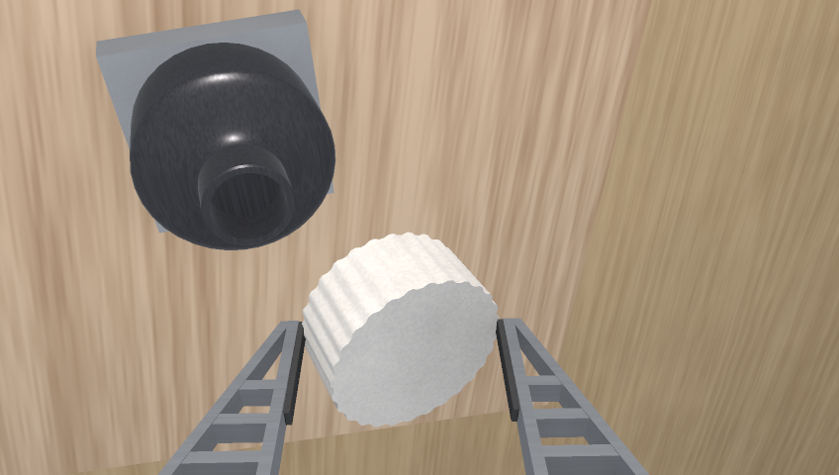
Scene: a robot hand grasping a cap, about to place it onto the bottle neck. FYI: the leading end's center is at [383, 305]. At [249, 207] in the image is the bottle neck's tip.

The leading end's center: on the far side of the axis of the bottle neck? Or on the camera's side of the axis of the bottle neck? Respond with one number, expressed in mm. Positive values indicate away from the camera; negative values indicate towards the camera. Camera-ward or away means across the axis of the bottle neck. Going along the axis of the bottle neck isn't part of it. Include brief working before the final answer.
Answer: Leading end at [383, 305], bottle neck at [249, 207]
Gap along the axis ≈ 86.5 mm
Pushed straight on, it lands at [306, 146]
Its miss has a component of 39.3 px towards the camera
Scale that way ≈ 2.69 px/mm
Offset = 39.3 / 2.69 = 14.6 mm
So: -14.6
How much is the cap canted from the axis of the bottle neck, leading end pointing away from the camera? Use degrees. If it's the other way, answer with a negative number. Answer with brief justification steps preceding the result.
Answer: Leading end at [383, 305]
10 mm back along its center line: [404, 334]
If it were straight, that would be at [398, 334]
The difference has a component of 2.7 px away from the camera
At about 3.4 px/mm, that's 2.7 / 3.4 = 0.8 mm
Its tail end leans asin(0.8 / 10) = 5° that way, so its leading end points towards the camera
So: -5
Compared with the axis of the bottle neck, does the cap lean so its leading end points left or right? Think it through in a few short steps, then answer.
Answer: Leading end at [383, 305]
10 mm back along its center line: [404, 334]
If it were straight, that would be at [398, 334]
The difference has a component of 5.8 px right
At about 4.74 px/mm, that's 5.8 / 4.74 = 1.2 mm
Its tail end leans asin(1.2 / 10) = 7° that way, so its leading end points left
So: Left
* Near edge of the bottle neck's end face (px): [234, 169]
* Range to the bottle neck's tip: 22.2 cm
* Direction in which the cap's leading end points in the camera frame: [-0.46, -0.54, 0.71]
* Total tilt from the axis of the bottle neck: 8°
